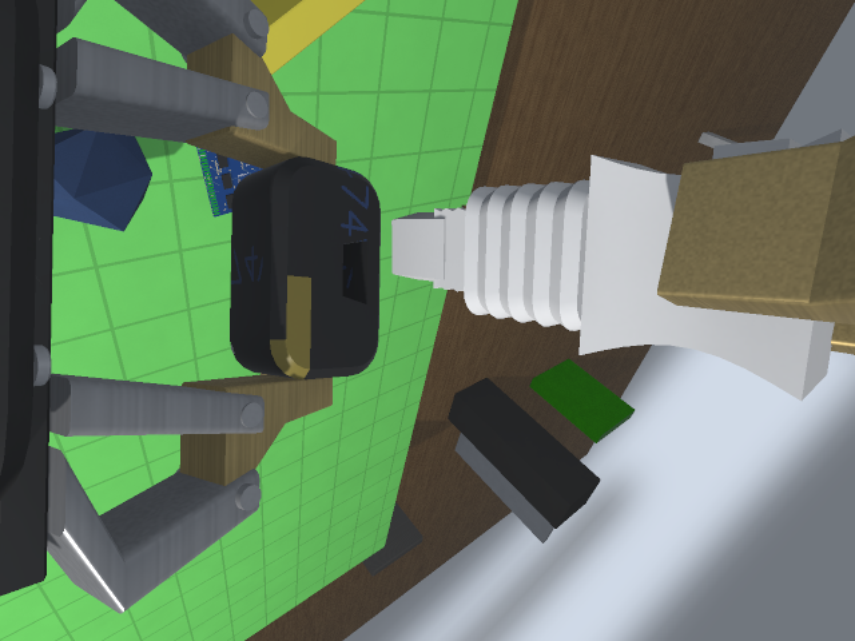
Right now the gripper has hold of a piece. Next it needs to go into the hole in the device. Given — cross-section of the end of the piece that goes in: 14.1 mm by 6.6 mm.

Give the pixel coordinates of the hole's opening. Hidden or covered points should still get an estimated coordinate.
(355, 271)

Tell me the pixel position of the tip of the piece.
(403, 246)

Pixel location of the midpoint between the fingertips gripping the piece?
(712, 263)

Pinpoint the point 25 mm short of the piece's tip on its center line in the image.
(497, 251)

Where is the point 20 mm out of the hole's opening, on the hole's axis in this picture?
(420, 264)

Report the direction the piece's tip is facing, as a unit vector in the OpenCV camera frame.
[-0.69, -0.14, 0.71]

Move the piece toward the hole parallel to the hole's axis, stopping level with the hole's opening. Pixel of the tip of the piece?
(366, 251)

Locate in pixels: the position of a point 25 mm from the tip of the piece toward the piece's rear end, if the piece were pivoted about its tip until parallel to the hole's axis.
(502, 233)

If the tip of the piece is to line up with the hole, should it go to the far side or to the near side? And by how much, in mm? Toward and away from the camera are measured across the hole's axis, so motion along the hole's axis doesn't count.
Near side, 3.8 mm

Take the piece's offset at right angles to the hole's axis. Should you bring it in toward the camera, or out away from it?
In toward the camera

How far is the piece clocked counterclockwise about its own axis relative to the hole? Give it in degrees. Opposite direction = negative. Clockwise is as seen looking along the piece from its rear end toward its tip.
8

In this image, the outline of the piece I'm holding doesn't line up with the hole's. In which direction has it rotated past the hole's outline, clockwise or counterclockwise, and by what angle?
Counterclockwise, 8°.

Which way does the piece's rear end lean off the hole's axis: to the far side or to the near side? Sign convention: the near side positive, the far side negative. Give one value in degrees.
4

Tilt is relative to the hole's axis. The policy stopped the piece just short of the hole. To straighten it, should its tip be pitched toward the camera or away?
Its tip should be pitched toward the camera.
